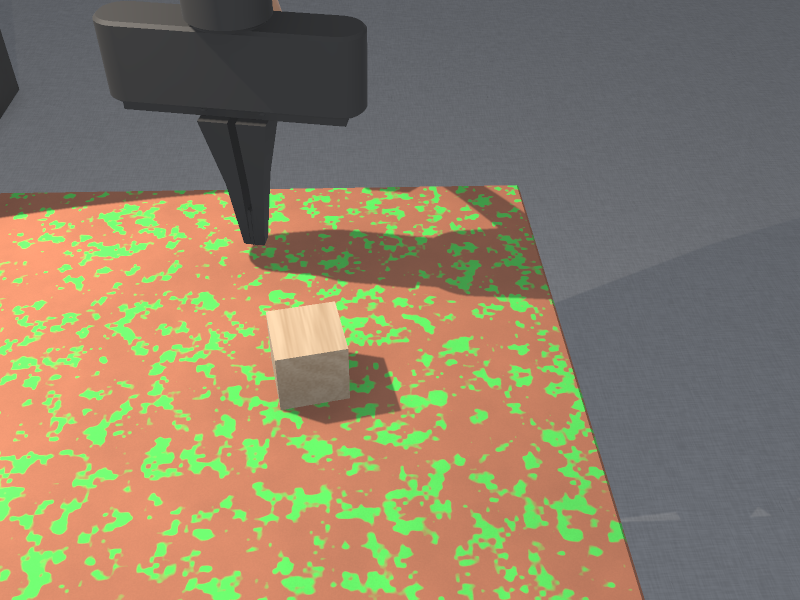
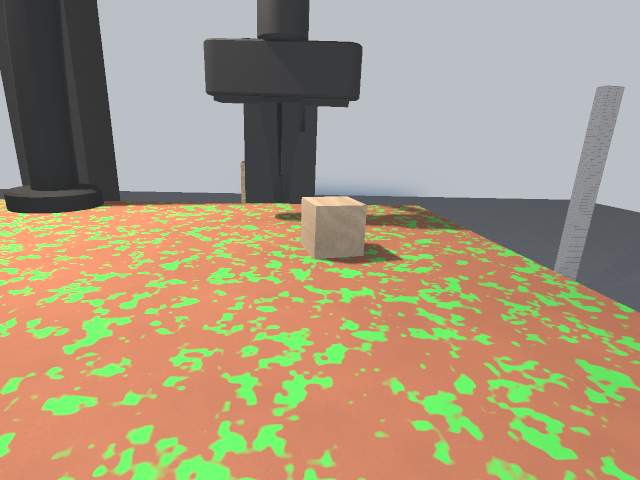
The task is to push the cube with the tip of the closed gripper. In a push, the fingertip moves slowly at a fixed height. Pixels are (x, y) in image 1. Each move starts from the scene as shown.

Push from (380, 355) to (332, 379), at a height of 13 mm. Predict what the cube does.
It slides, and turns clockwise by about 35° (seen from above).

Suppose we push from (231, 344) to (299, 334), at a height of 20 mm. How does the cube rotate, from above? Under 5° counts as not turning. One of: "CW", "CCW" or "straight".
CW

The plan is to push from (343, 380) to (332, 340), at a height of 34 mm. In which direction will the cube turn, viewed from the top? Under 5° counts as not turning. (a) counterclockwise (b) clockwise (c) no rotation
a

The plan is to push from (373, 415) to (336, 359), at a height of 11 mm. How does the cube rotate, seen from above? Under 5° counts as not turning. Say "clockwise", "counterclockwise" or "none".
counterclockwise

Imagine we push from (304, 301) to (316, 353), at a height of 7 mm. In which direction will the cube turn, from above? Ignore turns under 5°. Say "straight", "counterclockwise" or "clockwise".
clockwise

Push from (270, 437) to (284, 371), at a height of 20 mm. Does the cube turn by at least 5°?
Yes.

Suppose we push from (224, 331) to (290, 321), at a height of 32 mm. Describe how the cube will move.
It slides, and turns clockwise by about 30° (seen from above).

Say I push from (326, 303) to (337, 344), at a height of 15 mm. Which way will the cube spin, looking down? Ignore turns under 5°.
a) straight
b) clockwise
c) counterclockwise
b
